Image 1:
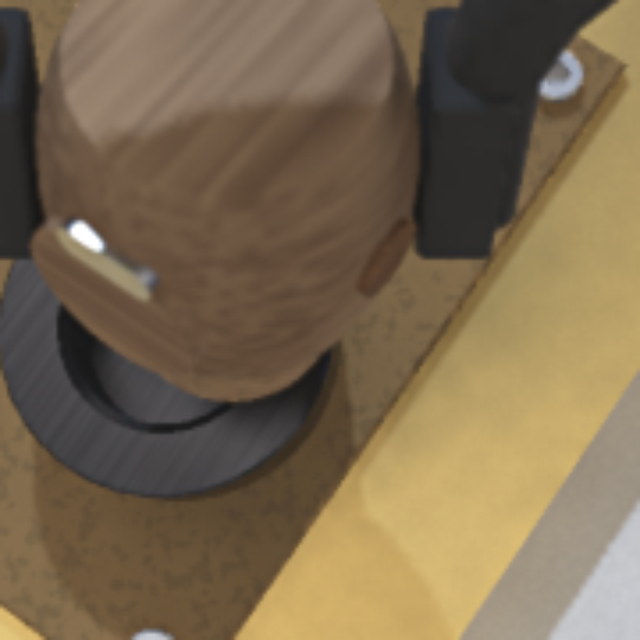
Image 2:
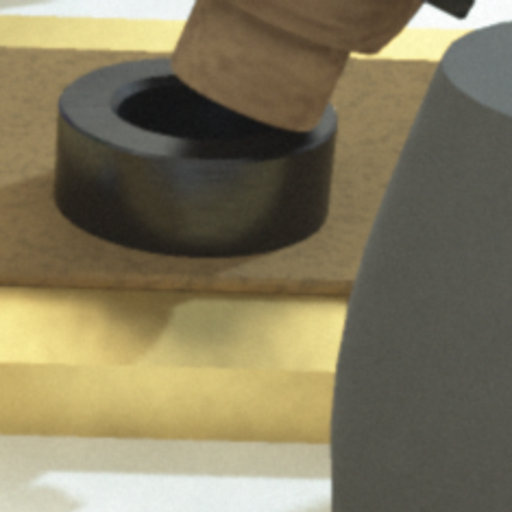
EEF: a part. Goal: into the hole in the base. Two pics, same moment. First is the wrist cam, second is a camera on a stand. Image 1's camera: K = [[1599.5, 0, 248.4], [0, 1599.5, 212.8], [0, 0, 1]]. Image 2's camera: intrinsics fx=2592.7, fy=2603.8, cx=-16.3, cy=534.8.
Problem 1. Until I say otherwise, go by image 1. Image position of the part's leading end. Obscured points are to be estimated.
(231, 314)
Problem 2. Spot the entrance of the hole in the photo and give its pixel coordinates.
(163, 324)
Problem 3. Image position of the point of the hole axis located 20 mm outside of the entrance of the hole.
(124, 293)
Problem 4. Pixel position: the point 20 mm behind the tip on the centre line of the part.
(229, 203)
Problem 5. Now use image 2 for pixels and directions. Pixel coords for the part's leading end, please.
(241, 96)
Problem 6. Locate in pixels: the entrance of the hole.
(198, 106)
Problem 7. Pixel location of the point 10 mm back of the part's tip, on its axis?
(277, 17)
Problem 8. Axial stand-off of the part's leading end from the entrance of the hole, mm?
3.6 mm
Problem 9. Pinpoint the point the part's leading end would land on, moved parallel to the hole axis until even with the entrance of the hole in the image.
(239, 125)
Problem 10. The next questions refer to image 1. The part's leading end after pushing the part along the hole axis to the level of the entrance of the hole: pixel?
(236, 319)
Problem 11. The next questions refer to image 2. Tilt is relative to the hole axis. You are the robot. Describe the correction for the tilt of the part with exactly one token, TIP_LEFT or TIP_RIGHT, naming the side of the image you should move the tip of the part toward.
TIP_RIGHT
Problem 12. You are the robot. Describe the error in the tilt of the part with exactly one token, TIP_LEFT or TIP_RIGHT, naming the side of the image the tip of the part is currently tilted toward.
TIP_LEFT
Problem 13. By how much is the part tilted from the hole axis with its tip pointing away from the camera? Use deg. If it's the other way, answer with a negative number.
-9.0
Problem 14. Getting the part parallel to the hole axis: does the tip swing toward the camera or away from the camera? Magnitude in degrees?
9.0° away
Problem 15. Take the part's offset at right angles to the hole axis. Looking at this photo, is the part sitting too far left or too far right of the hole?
It's sitting too far right.
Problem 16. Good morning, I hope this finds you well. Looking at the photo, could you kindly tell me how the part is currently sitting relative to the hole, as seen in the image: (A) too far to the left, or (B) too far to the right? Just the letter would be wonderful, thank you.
B
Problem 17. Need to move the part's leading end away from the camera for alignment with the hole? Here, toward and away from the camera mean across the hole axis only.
yes
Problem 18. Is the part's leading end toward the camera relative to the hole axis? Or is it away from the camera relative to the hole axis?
toward
